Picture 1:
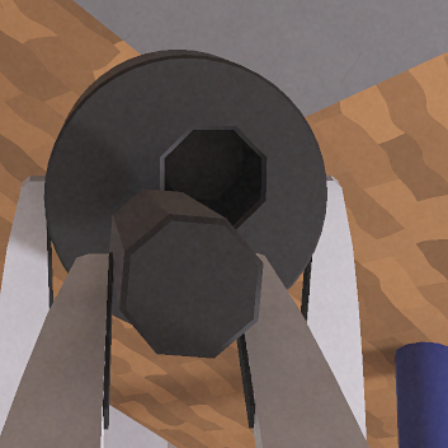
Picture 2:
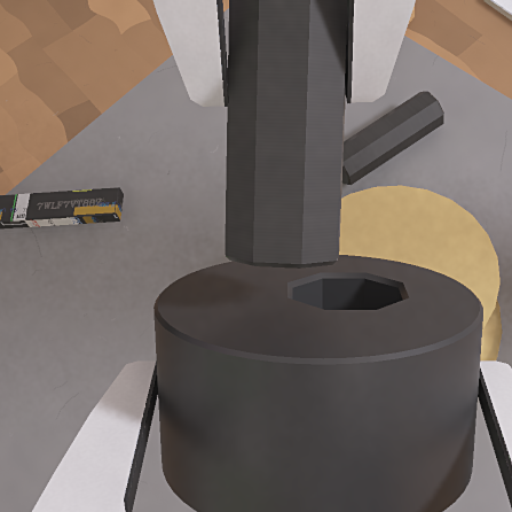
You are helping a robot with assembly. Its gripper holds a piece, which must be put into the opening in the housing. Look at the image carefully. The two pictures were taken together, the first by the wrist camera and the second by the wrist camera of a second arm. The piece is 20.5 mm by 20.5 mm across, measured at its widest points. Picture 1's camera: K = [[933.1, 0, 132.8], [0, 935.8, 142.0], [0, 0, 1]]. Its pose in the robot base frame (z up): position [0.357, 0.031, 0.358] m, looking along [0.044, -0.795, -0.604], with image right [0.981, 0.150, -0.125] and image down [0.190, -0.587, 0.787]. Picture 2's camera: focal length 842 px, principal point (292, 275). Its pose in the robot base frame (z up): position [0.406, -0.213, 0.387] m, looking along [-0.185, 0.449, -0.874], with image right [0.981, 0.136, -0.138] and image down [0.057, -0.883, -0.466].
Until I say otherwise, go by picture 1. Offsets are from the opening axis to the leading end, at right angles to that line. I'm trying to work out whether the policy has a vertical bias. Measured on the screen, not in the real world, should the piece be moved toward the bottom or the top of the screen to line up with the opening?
Top

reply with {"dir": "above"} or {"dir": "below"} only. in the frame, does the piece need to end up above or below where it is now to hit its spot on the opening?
{"dir": "above"}

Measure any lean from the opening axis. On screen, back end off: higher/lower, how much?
Higher, 7°

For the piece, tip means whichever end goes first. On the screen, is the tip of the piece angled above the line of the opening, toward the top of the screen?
No

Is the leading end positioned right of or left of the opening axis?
Left

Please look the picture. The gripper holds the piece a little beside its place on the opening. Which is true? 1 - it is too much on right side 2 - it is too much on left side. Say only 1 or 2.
2

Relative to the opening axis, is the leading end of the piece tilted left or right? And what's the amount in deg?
Left, 2°

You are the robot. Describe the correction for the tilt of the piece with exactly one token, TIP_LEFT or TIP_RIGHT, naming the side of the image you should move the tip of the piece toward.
TIP_RIGHT
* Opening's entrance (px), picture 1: (213, 179)
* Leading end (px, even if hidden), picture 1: (158, 237)
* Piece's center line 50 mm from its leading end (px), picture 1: (181, 271)
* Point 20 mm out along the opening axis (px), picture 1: (223, 196)
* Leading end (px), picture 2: (283, 259)
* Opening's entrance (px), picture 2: (346, 290)
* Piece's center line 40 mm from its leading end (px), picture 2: (289, 37)
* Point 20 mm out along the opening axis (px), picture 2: (348, 192)
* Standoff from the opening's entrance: 9.6 mm
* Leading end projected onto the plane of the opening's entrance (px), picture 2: (283, 308)
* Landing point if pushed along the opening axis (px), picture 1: (156, 227)

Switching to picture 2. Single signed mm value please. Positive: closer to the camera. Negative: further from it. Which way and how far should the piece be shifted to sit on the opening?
-11.4

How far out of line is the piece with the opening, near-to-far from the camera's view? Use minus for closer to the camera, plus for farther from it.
-11.4 mm
